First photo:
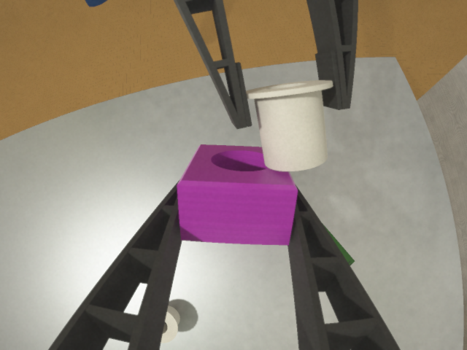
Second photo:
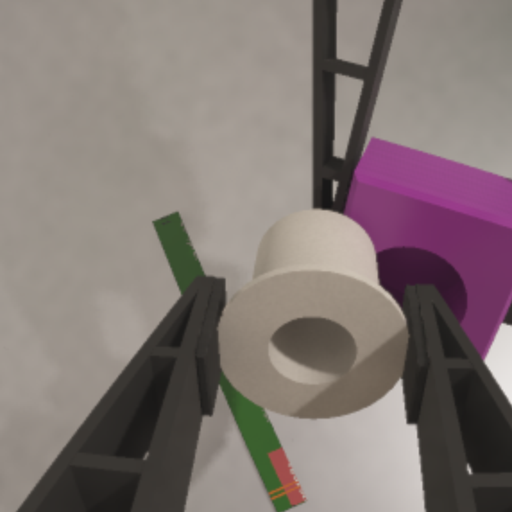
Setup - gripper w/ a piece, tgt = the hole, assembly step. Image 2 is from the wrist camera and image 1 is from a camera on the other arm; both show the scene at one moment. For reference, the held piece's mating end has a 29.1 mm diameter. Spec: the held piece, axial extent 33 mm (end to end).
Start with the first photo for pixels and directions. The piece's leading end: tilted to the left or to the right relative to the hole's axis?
right
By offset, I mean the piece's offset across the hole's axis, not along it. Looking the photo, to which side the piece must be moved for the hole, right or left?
Left
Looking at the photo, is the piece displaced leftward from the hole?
No
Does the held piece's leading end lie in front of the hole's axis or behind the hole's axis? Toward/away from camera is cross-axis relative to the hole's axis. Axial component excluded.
in front
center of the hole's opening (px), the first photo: [242, 159]
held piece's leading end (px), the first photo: [296, 158]
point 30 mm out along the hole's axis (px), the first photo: [245, 95]
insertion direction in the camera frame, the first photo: [-0.03, 0.92, 0.38]
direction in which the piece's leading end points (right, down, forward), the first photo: [0.19, 0.91, 0.37]
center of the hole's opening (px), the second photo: [408, 299]
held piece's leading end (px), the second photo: [316, 262]
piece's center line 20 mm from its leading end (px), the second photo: [314, 312]
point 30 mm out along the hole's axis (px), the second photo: [390, 375]
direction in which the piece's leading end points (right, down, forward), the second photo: [0.05, -0.54, 0.84]
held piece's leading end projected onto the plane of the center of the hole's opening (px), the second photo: [319, 255]
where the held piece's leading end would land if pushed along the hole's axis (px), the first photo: [295, 165]
